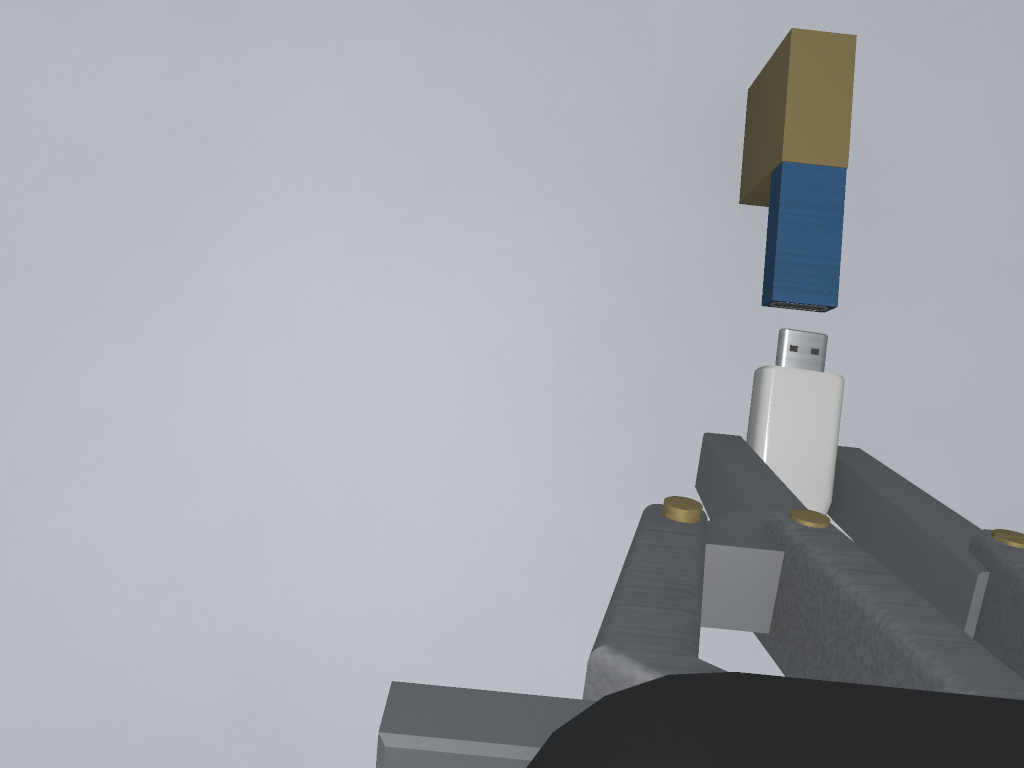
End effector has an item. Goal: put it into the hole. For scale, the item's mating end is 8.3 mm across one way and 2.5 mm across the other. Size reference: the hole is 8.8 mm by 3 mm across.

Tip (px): [803, 332]
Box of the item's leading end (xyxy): [779, 328, 828, 335]
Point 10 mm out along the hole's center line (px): [794, 362]
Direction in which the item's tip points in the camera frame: [0.14, -0.99, 0.09]
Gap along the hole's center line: 5 mm
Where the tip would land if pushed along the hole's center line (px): [805, 302]
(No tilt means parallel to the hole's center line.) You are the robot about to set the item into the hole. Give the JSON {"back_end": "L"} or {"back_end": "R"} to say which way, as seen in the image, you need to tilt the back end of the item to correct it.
{"back_end": "R"}
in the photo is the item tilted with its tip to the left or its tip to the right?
right
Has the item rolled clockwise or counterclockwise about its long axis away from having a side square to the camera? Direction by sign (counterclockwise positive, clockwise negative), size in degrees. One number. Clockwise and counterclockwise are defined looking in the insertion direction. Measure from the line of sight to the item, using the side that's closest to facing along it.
-20
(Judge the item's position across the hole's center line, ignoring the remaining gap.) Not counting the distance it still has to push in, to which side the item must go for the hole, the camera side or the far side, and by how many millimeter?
To the far side, 4 mm.
